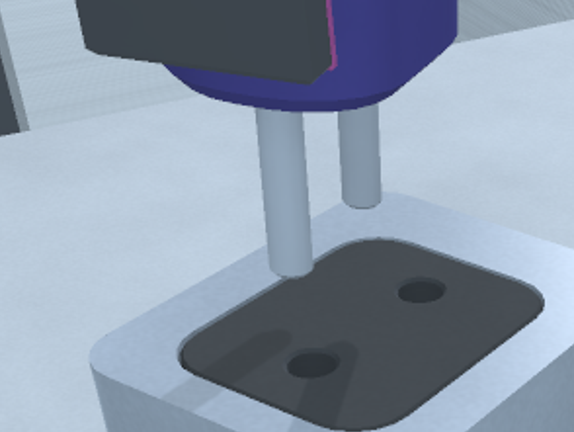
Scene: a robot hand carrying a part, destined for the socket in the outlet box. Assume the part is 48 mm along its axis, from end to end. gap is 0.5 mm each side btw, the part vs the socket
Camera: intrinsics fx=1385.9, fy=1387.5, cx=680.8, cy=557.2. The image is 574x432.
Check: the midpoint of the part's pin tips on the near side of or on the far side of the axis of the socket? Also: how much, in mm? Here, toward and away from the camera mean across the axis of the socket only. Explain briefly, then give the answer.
Leading end at [328, 235], socket at [368, 324]
Gap along the axis ≈ 9.7 mm
Pushed straight in, it lands at [337, 314]
Its miss has a component of 12.0 px to the far side
Scale that way ≈ 4.6 px/mm
Offset = 12.0 / 4.6 = 2.6 mm
Answer: far side, 2.6 mm
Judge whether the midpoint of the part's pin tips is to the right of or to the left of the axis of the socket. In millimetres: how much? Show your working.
Leading end at [328, 235], socket at [368, 324]
Gap along the axis ≈ 9.7 mm
Pushed straight in, it lands at [337, 314]
Its miss has a component of 29.2 px left
Scale that way ≈ 9.12 px/mm
Offset = 29.2 / 9.12 = 3.2 mm
Answer: left, 3.2 mm
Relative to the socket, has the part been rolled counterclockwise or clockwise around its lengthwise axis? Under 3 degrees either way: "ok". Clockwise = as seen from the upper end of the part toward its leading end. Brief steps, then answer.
Across its leading end, its midline runs from [310, 232] to [347, 239]
Matched to the socket, that would run from [313, 230] to [344, 241]
So it's rolled about 17° counterclockwise
Answer: counterclockwise
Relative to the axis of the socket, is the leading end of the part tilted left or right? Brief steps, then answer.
Leading end at [328, 235]
10 mm back along its center line: [323, 145]
If it were straight, that would be at [318, 147]
The difference has a component of 4.6 px right
At about 9.9 px/mm, that's 4.6 / 9.9 = 0.5 mm
Its upper end leans asin(0.5 / 10) = 3° that way, so its leading end points left
Answer: left
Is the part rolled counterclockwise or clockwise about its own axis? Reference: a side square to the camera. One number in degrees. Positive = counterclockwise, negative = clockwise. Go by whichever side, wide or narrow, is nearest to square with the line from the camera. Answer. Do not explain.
-24
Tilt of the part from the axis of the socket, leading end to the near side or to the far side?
near side
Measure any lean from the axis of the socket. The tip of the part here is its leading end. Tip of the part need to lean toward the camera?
No
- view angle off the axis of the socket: 59 degrees
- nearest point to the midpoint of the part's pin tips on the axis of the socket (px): [360, 245]
